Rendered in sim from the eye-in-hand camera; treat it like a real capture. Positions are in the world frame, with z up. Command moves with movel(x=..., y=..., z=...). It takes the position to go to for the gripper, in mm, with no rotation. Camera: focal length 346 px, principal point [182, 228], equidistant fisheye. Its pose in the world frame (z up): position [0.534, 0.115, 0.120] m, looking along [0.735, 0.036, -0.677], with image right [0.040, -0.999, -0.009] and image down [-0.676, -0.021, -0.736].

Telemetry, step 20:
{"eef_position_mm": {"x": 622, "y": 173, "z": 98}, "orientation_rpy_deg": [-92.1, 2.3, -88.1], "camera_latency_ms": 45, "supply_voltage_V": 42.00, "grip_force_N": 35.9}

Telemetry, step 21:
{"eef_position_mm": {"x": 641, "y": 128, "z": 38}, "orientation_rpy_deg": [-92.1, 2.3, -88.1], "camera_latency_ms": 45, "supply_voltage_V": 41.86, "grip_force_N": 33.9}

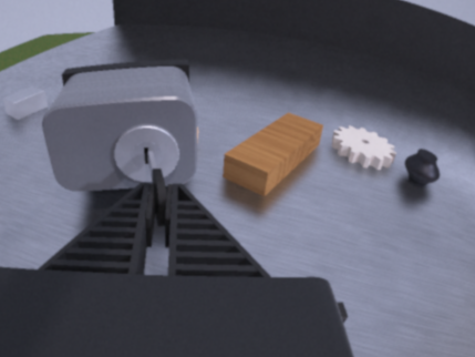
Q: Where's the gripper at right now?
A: {"x": 641, "y": 128, "z": 38}
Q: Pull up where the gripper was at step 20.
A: {"x": 622, "y": 173, "z": 98}
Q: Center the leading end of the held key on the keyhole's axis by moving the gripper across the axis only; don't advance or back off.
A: movel(x=641, y=130, z=37)
